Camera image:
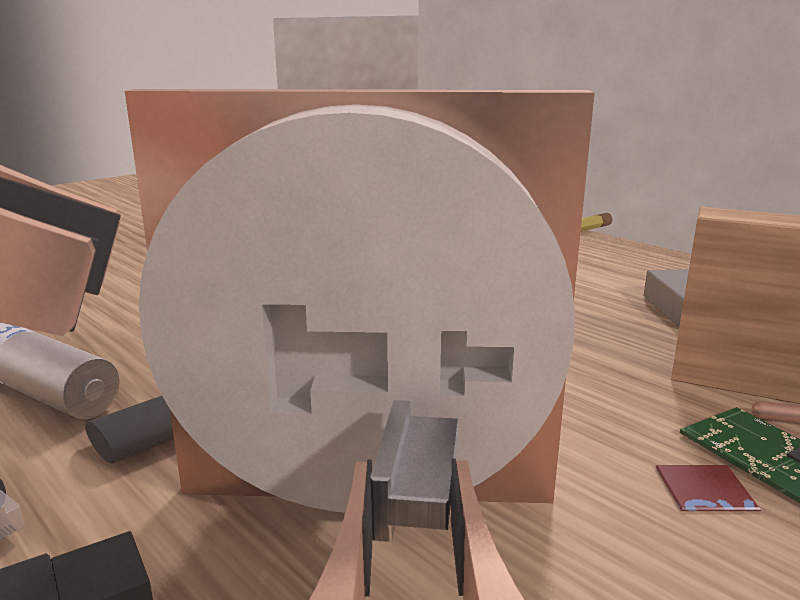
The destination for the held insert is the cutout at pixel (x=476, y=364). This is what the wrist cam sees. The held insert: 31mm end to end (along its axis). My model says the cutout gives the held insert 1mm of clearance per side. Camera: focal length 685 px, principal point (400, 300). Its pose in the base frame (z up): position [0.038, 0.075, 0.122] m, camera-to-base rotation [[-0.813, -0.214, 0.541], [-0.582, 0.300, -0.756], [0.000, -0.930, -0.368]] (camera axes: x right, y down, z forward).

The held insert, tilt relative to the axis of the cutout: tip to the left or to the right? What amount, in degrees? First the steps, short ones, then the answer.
Tip at (425, 429)
30 mm back along its center line: (409, 510)
If it were straight, that would be at (425, 515)
The difference has a component of 15.1 px to the left
At about 5.31 px/mm, that's 15.1 / 5.31 = 2.8 mm
Its back end leans asin(2.8 / 30) = 5° that way, so its tip points to the right
So: Right, 5 deg
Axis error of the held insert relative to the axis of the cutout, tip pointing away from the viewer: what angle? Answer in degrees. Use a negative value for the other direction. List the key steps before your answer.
If it were straight, the held insert would be seen about 32° from end-on
It's seen about 31° from end-on
Its back end leans 32 - 31 = 1° toward the viewer, so its tip points away from the viewer
So: 1
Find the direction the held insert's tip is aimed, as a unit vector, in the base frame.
[0.47, -0.88, -0.03]
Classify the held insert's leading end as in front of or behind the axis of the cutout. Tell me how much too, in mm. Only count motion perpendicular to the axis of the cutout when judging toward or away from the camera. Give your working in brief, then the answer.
Tip at (425, 429), cutout at (476, 364)
Gap along the axis ≈ 5.8 mm
Pushed straight in, it lands at (425, 415)
Its miss has a component of 48.6 px away from the viewer
Scale that way ≈ 3.79 px/mm
Offset = 48.6 / 3.79 = 12.8 mm
So: Behind, 12.8 mm
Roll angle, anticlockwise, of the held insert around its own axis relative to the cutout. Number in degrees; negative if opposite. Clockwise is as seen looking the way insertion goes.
1
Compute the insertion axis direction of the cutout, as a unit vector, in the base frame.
[0.55, -0.84, 0.00]
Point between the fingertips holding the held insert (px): (411, 491)
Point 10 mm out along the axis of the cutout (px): (479, 385)
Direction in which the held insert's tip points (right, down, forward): [0.14, -0.34, 0.93]
